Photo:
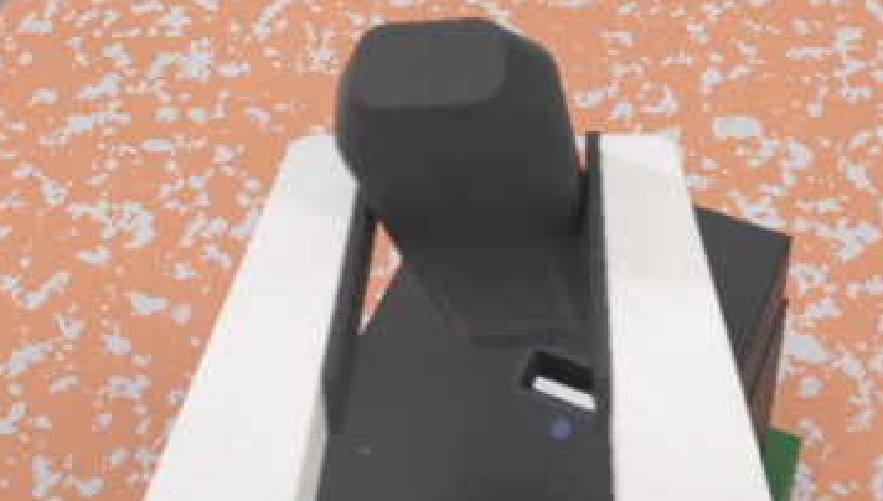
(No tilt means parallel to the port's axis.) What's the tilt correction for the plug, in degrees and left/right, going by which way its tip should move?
5° left
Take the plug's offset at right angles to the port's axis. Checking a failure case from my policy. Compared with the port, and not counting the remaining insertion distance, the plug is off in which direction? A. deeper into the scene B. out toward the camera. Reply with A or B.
B
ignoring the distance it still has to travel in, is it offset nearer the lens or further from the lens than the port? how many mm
nearer the lens, 2 mm
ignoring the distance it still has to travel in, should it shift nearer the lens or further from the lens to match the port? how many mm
further from the lens, 2 mm
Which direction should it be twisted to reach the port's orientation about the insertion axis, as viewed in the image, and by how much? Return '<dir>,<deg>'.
clockwise,23
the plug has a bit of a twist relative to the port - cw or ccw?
ccw
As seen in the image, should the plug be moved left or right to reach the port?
Right
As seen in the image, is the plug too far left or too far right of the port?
Too far left
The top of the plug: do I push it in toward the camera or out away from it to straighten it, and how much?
Out away from the camera, 10 degrees
